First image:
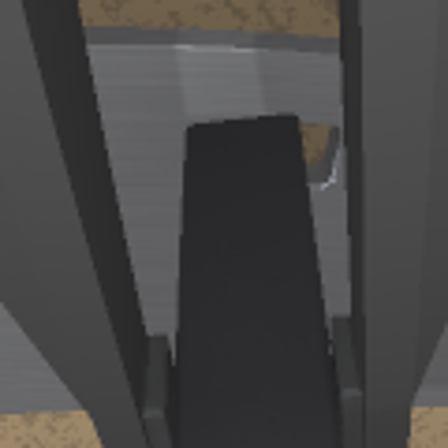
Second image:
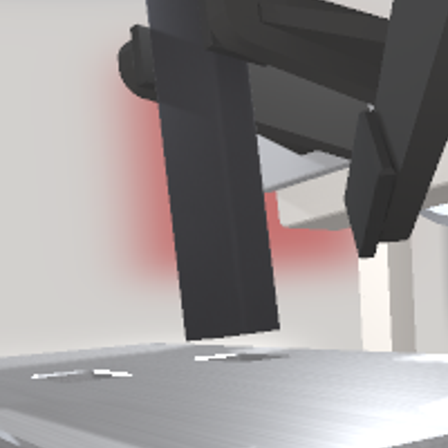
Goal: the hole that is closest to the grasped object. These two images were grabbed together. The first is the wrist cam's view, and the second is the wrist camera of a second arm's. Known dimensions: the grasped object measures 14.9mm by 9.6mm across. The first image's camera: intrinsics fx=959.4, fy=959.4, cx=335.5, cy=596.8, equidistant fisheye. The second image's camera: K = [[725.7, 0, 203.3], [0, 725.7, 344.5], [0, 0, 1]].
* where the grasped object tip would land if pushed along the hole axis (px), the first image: (242, 137)
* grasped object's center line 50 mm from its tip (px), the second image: (198, 49)
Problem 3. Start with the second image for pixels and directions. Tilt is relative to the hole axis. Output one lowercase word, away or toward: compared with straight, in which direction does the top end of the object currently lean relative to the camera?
away
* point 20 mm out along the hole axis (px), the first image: (306, 236)
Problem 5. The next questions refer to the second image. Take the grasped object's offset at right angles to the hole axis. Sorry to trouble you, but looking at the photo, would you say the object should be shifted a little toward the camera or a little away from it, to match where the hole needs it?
toward
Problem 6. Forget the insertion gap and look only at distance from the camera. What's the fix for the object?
Move it toward the camera.
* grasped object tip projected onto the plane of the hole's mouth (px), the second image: (233, 354)
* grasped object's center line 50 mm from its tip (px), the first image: (258, 417)
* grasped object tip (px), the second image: (232, 335)
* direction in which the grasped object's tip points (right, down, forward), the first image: [-0.09, -0.84, 0.54]
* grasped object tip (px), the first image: (245, 149)
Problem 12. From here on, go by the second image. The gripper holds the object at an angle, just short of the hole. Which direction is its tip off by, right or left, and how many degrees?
Right, 3 degrees
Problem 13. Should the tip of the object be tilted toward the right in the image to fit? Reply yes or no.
no
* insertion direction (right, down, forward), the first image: [-0.18, -0.83, 0.52]
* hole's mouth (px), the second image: (240, 357)
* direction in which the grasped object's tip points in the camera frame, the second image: [0.12, 0.99, -0.01]
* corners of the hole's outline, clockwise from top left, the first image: (232, 121), (342, 128), (329, 186), (224, 182)
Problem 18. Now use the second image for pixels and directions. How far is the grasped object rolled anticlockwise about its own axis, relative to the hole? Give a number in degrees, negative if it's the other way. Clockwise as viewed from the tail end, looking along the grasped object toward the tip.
13
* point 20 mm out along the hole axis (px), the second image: (233, 234)
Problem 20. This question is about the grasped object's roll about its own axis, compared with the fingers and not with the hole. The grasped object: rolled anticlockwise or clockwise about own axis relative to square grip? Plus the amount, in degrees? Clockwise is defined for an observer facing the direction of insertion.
0°
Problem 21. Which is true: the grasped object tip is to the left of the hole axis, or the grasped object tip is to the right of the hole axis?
left
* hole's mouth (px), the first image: (282, 154)
